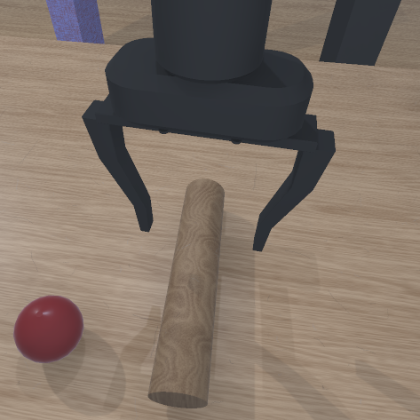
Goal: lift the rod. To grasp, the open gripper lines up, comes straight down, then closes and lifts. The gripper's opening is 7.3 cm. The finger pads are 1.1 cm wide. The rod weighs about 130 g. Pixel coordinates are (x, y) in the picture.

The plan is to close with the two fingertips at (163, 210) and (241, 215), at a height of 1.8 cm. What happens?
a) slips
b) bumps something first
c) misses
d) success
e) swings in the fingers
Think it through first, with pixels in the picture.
Way in: clear.
The fingers overlap it by 2.0 cm from their tips.
Width at the pads: 3.8 cm
Once gripped, the pads press on it head-on.
Weight: about 130 g
Center of mass: (194, 274), 6.7 cm horizontally from the middle of where it's gripped
The pads can hold that.
Answer: d
